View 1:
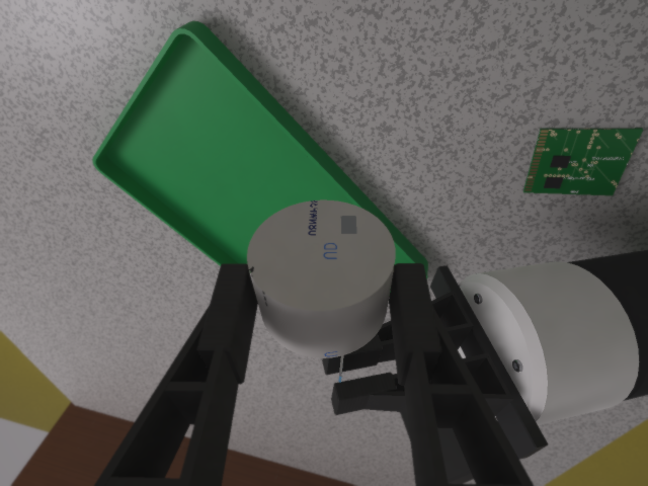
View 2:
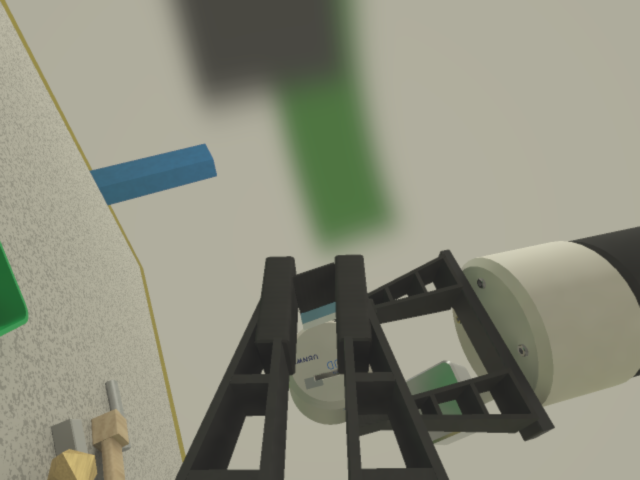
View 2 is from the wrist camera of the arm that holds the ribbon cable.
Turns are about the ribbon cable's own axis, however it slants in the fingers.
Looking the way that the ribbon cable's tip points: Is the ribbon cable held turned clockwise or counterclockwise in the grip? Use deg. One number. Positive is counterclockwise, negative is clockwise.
20.1

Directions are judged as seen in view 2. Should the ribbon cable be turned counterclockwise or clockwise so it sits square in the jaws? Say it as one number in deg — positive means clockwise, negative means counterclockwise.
20.1

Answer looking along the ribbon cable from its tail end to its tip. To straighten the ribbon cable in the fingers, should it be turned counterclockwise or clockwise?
clockwise

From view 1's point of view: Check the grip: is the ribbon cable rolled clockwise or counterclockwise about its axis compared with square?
clockwise
